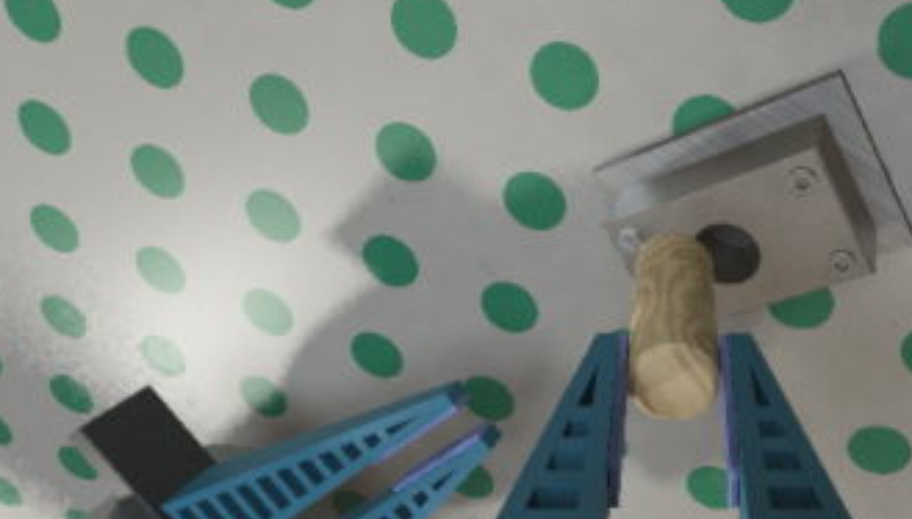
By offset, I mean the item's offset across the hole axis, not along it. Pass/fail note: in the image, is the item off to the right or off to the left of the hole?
Off to the left
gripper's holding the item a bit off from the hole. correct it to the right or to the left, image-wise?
to the right
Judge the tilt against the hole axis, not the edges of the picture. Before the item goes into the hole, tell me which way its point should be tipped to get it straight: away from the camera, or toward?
Toward
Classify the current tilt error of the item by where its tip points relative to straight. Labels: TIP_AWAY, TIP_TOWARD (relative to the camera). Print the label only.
TIP_AWAY
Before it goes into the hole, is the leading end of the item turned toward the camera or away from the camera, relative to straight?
away
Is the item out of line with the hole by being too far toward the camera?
Yes
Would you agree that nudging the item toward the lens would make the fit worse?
Yes
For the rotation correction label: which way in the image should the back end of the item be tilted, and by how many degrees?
Left, 12°
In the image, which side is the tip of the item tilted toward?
Left
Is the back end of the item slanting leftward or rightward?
It slants rightward.
